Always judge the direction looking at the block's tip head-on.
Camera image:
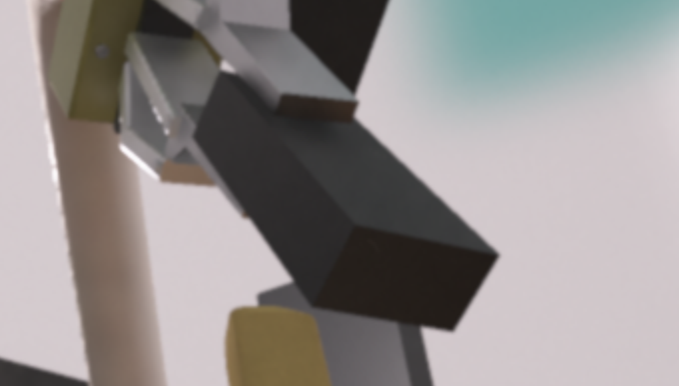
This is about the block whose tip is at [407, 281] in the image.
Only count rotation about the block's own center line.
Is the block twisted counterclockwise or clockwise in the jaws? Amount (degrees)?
clockwise, 7°

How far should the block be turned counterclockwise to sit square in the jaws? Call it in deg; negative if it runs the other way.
+7
